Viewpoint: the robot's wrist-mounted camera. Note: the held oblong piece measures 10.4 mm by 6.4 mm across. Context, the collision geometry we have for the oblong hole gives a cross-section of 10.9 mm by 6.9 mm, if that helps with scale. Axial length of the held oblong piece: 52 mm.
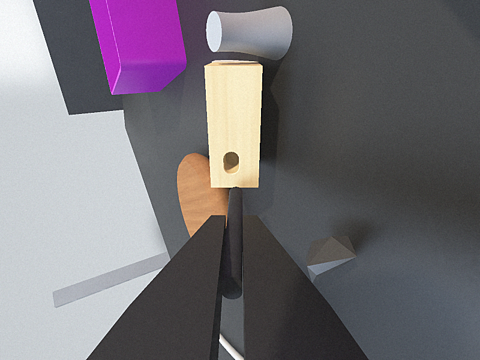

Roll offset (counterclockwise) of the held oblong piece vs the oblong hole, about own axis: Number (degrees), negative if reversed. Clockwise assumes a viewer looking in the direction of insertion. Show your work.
Across its leading end, its midline runs from (229, 195) to (242, 195)
Matched to the oblong hole, that would run from (229, 195) to (242, 195)
So it's rolled about 0°
=> 0
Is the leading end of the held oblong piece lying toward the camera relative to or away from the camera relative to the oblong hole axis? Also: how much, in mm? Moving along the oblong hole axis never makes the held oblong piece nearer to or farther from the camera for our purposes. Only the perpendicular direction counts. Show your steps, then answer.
Leading end at (236, 195), oblong hole at (231, 163)
Gap along the axis ≈ 3.5 mm
Pushed straight in, it lands at (236, 192)
Its miss has a component of 28.9 px away from the camera
Scale that way ≈ 1.88 px/mm
Offset = 28.9 / 1.88 = 15.4 mm
=> 15.4 mm away
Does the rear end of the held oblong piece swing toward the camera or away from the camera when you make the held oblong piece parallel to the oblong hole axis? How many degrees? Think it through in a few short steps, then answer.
Leading end at (236, 195)
50 mm back along its center line: (232, 282)
If it were straight, that would be at (233, 275)
The difference has a component of 6.8 px away from the camera
At about 2.35 px/mm, that's 6.8 / 2.35 = 2.9 mm
Its rear end leans asin(2.9 / 50) = 3° that way, so its leading end points toward the camera
=> 3° toward
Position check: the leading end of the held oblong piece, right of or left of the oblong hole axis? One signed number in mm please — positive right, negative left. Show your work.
Leading end at (236, 195), oblong hole at (231, 163)
Gap along the axis ≈ 3.5 mm
Pushed straight in, it lands at (236, 192)
Its miss has a component of 6.2 px right
Scale that way ≈ 2.09 px/mm
Offset = 6.2 / 2.09 = 3.0 mm
=> 3.0
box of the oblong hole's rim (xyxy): [224, 152, 239, 173]
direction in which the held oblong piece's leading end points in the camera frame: [0.01, -0.49, 0.87]
